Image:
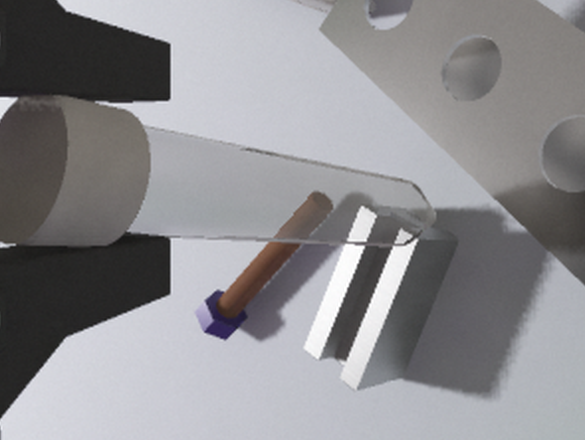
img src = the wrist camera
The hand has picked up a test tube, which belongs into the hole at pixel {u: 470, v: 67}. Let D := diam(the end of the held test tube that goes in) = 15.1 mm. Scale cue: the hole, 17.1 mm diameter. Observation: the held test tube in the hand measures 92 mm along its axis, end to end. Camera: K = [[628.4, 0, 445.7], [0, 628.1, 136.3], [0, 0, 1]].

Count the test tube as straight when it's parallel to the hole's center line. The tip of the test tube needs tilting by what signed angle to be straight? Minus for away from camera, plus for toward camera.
+1.7°

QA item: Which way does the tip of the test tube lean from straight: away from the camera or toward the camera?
The tip leans 1.7° away from the camera.

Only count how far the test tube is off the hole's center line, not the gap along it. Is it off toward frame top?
No

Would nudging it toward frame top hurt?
No

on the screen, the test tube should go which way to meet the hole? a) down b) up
b
